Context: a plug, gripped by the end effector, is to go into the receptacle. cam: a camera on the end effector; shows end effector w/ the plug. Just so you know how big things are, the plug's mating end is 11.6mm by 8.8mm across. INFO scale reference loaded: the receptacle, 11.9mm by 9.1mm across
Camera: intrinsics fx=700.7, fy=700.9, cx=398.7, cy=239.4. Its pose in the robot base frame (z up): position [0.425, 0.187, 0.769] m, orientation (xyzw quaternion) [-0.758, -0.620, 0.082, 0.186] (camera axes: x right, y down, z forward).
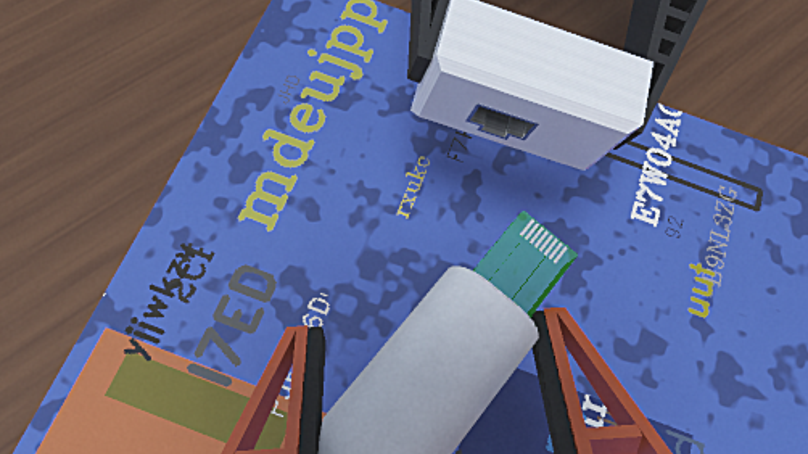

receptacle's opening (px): (501, 122)
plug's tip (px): (544, 237)
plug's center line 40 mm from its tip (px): (395, 424)
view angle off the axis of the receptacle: 61°
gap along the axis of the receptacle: 29 mm
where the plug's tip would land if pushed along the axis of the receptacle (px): (574, 90)
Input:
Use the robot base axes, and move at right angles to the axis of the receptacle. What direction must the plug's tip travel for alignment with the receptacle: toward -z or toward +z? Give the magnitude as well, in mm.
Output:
-z, 18 mm
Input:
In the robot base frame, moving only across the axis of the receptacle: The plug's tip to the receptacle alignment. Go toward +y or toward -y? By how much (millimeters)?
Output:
-y, 8 mm
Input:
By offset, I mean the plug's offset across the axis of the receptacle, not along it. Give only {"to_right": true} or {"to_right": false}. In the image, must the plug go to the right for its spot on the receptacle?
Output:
{"to_right": false}
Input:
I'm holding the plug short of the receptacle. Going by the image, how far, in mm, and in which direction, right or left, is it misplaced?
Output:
12 mm, right
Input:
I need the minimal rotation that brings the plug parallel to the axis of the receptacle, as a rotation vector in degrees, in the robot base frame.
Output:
[3, 0, 25]
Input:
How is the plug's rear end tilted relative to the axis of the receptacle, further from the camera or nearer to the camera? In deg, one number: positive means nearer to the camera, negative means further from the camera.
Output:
+6
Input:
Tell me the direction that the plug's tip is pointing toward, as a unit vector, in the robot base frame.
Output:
[-0.62, 0.78, 0.06]
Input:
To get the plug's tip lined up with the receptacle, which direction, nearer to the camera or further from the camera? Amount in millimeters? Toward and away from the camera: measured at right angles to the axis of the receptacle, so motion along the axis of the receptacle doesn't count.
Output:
further, 16 mm
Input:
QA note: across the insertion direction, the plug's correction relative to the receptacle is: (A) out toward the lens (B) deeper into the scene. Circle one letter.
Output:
B
